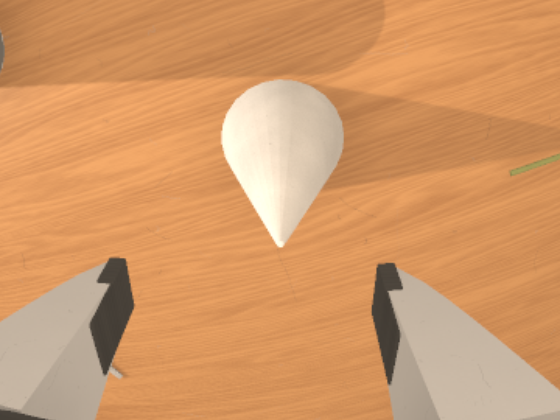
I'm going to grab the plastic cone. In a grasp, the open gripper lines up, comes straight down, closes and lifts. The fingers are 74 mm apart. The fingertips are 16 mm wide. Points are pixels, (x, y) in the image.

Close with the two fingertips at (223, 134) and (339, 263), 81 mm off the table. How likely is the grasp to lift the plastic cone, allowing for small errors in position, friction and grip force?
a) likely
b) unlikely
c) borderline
a
